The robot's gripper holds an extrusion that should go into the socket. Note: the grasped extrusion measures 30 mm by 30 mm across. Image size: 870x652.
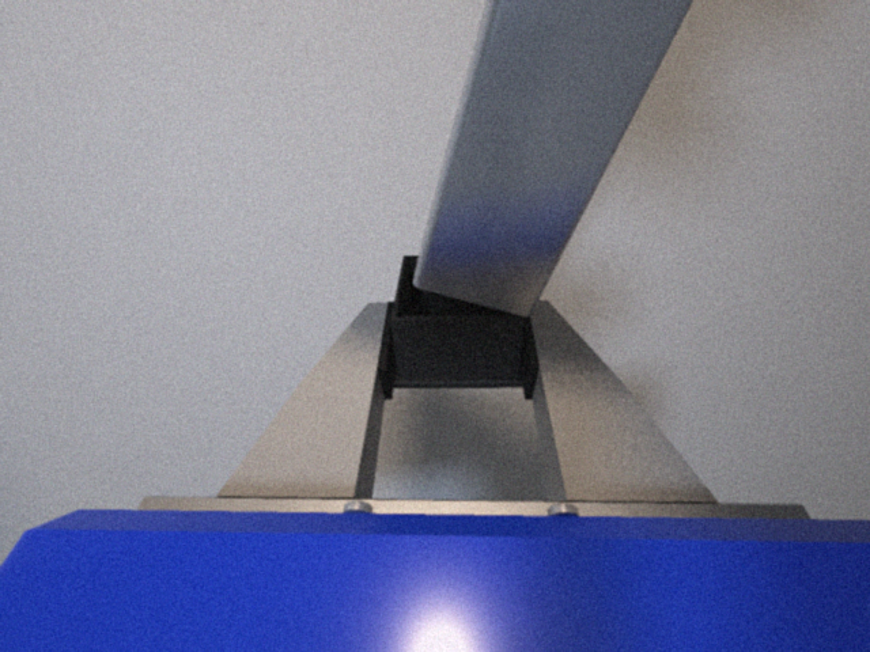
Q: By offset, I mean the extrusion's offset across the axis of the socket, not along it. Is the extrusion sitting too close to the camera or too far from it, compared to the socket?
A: Too close

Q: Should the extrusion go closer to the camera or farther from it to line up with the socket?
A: Farther

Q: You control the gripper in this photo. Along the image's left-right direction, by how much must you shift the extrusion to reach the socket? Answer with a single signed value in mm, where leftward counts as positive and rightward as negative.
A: +4.5 mm

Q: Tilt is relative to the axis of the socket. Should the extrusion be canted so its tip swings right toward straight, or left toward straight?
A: Right

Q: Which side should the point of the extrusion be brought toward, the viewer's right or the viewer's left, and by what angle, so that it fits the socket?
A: The viewer's right, 17°

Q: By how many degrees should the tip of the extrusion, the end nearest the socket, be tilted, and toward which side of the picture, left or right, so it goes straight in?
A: 17° to the right

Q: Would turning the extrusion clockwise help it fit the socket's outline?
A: No.

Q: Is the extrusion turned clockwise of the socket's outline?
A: Yes.

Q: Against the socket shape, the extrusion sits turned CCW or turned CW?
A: CW
